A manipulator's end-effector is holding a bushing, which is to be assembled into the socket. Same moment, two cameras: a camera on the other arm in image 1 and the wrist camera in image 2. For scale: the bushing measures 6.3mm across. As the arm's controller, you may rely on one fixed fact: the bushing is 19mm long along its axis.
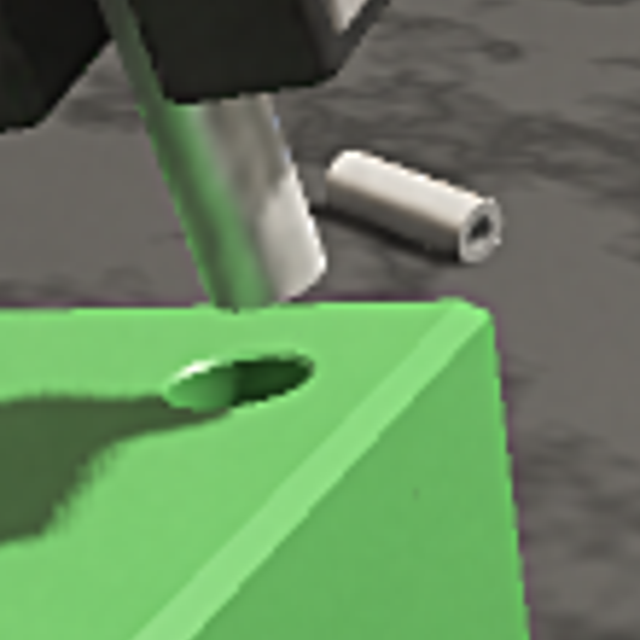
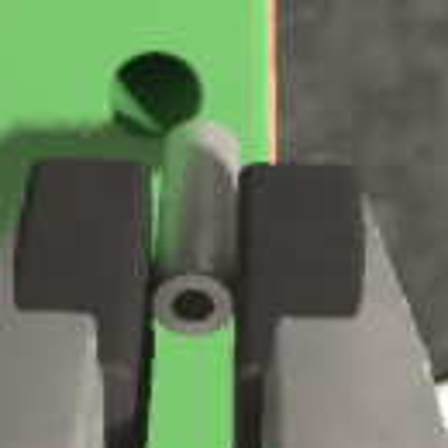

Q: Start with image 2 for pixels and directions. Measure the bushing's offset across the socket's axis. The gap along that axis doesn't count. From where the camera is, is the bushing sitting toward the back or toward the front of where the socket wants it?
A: back
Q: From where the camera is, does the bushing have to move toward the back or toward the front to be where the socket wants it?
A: front
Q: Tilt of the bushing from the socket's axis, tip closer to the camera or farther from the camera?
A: closer
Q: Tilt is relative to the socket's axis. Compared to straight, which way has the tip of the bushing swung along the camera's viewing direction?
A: Toward the camera
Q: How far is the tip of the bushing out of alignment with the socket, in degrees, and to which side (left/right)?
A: 5 degrees, right
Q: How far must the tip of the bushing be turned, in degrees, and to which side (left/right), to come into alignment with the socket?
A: 5 degrees, left
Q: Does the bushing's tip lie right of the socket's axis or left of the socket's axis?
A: right
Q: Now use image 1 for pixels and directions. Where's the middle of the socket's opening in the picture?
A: (236, 379)
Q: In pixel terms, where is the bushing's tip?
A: (266, 279)
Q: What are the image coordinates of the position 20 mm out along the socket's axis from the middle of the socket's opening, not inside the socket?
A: (177, 13)
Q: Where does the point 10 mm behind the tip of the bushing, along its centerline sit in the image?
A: (206, 108)
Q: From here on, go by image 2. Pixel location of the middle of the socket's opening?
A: (154, 97)
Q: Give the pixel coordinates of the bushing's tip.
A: (201, 150)
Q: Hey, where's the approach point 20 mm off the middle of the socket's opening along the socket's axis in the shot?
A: (159, 201)
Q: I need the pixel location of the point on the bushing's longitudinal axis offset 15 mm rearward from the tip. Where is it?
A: (194, 273)
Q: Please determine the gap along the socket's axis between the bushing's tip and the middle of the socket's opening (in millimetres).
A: 6 mm
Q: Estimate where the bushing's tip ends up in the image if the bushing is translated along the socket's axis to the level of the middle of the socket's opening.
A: (198, 119)
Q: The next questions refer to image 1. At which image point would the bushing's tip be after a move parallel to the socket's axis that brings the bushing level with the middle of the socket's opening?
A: (284, 394)
